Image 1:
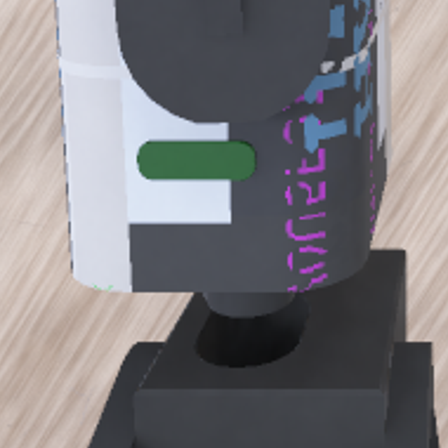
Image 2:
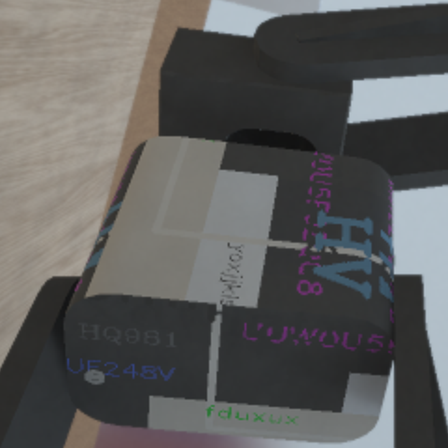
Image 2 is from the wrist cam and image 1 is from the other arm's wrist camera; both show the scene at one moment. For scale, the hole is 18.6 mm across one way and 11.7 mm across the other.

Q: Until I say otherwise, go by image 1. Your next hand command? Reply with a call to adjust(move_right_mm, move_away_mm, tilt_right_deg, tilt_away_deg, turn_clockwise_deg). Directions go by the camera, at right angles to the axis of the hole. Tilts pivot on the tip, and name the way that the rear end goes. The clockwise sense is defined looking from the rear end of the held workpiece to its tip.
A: adjust(-0.4, 0.1, 0, 0, 0)
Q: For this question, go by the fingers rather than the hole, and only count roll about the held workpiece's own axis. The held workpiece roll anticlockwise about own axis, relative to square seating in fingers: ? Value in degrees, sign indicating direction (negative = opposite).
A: -9
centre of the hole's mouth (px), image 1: (255, 324)
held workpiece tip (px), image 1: (257, 283)
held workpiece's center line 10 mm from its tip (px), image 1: (254, 203)
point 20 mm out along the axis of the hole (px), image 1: (249, 165)
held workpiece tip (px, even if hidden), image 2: (267, 171)
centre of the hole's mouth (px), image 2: (270, 154)
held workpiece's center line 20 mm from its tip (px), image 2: (252, 250)
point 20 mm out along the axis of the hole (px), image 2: (256, 229)
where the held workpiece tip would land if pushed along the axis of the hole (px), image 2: (270, 152)
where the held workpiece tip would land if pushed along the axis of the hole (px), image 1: (258, 325)
